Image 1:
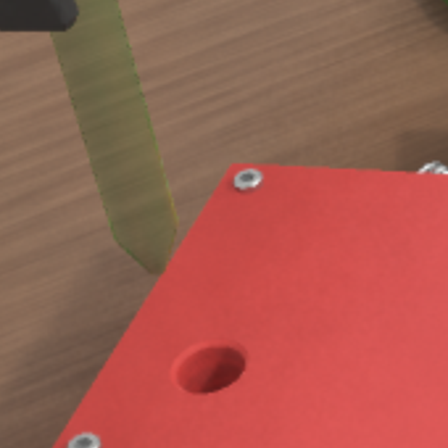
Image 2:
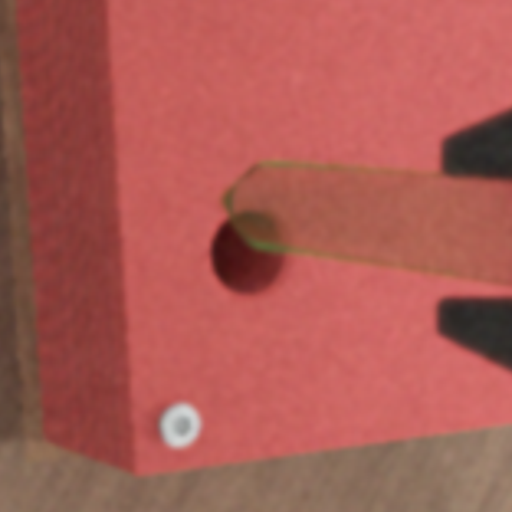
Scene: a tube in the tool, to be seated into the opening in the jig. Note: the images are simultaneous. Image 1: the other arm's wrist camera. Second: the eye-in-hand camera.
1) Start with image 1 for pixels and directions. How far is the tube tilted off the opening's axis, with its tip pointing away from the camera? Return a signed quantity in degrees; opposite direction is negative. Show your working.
If it were straight, the tube would be seen about 54° from end-on
It's seen about 48° from end-on
Its back end leans 54 - 48 = 6° toward the camera, so its tip points away from the camera
Final answer: +6
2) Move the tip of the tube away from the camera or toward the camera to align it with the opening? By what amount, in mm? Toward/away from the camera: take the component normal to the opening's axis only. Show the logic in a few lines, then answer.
Image 1: tip at [157, 270], opening at [209, 365]
Image 2: tip at [228, 200], opening at [250, 253]
Let g be the gap along the axis, d the offset away from image 1's camera, and s the offset to the right in image 1
s ≈ -2.7 mm
In image 1 it looks 15.8 mm out along the axis: 0.77 g + 0.63 d = 15.8
In image 2 it looks -2.8 mm out along the axis: 0.45 g - 0.61 d + 0.65 s = -2.8
Solving: g = 11.9 mm, d = 10.5 mm
Final answer: 10.5 mm toward
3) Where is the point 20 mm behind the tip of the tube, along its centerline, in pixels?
[128, 169]
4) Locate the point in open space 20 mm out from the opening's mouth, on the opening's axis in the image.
[174, 261]
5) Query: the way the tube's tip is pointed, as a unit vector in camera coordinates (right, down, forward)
[0.17, 0.73, 0.66]
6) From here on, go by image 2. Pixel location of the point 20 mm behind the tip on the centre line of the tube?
[329, 211]
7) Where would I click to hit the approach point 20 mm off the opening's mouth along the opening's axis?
[332, 257]
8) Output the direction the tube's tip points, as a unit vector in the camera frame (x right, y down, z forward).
[-0.47, -0.08, 0.88]
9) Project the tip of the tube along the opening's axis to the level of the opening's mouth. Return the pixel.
[184, 200]
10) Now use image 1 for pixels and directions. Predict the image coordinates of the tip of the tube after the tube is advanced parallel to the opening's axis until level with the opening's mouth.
[178, 329]
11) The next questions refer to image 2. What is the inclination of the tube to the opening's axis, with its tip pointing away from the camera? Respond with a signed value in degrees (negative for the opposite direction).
-5
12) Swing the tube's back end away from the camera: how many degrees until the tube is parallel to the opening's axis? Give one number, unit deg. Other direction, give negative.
-5
